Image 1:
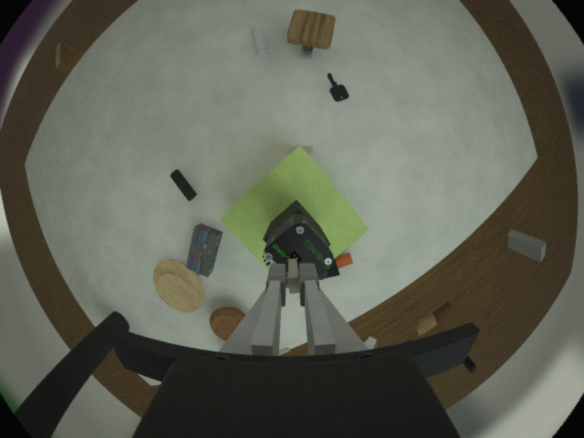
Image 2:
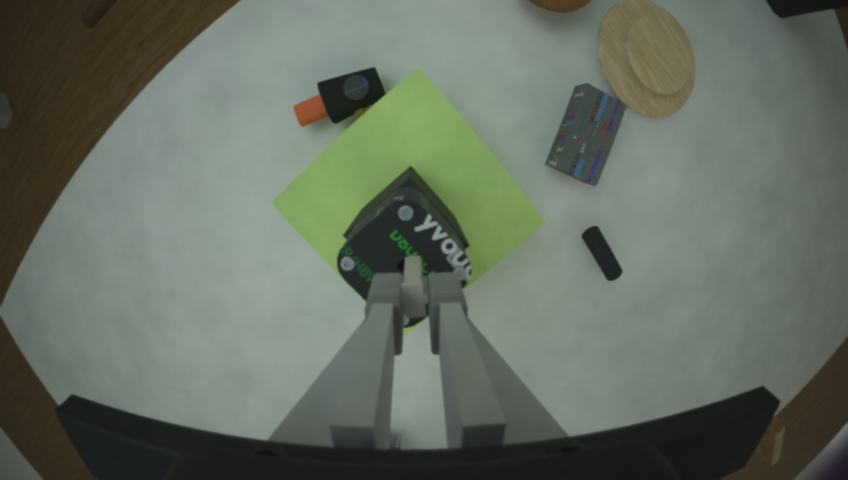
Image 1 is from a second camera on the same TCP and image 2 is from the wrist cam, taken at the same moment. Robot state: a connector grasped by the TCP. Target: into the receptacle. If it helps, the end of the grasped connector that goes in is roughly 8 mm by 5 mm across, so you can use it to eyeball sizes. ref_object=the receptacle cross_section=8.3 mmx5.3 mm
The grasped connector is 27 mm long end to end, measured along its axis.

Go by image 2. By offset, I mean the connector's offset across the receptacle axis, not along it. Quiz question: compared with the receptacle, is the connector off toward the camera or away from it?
Toward it
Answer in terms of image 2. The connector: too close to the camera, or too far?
Too close
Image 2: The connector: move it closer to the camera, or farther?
Farther
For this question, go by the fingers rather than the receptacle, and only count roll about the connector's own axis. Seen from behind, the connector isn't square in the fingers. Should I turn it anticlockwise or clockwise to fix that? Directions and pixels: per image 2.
clockwise
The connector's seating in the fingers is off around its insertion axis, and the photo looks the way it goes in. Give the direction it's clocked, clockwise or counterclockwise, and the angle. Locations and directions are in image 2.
counterclockwise, 6.7°
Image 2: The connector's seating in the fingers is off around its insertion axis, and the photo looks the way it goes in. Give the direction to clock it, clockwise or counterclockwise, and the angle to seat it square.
clockwise, 6.7°
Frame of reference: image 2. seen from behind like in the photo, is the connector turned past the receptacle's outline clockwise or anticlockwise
clockwise
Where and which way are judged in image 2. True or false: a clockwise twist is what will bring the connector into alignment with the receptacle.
False
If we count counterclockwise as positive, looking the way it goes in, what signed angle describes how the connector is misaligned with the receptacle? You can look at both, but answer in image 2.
-34.0°
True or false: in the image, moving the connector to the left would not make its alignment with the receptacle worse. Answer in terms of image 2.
True
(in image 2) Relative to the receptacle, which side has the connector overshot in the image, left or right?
Right
